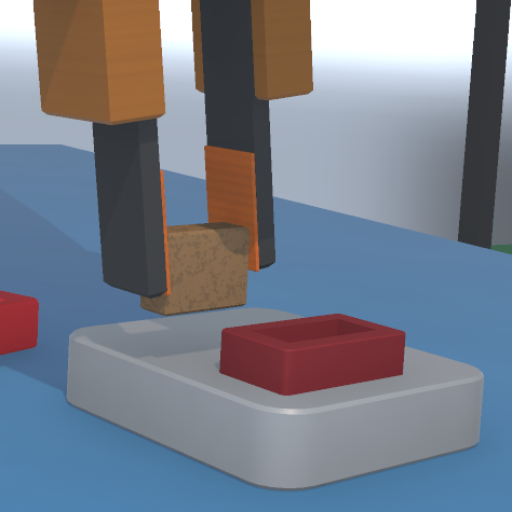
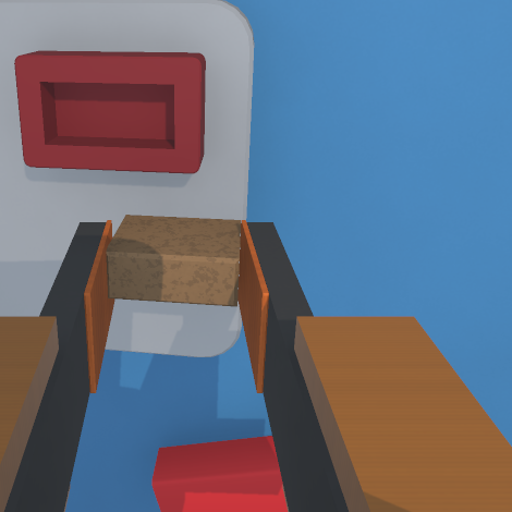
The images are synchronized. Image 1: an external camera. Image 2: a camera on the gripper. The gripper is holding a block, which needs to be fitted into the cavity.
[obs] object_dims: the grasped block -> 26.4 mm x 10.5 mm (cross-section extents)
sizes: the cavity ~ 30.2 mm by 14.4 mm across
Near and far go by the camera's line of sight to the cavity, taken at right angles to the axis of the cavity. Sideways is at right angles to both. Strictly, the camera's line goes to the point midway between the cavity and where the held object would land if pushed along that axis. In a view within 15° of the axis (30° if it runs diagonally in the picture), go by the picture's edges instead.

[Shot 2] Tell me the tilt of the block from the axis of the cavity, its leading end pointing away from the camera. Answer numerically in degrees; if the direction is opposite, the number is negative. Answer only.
0

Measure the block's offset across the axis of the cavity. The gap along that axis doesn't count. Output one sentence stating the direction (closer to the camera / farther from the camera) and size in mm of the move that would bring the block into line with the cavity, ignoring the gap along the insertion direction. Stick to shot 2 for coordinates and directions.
Move it 14.8 mm closer to the camera.

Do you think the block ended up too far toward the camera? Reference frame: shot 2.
No

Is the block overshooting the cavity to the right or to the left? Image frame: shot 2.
right

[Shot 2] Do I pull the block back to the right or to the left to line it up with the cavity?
left
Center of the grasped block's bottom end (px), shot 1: [193, 307]
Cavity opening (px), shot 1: [315, 330]
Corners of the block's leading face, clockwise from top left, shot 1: [144, 309], [220, 299], [242, 306], [165, 316]
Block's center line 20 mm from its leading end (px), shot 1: [197, 231]
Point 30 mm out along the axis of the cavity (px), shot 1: [323, 212]
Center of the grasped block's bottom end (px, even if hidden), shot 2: [183, 237]
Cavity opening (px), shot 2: [107, 115]
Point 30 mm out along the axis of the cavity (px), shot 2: [63, 150]
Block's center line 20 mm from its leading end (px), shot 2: [171, 278]
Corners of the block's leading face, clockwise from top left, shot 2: [129, 216], [237, 221], [236, 257], [130, 252]
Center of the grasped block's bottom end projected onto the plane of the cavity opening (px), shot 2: [184, 233]
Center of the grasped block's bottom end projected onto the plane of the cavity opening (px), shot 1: [193, 315]

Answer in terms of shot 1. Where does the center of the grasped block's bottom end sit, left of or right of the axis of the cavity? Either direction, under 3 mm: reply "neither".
Left
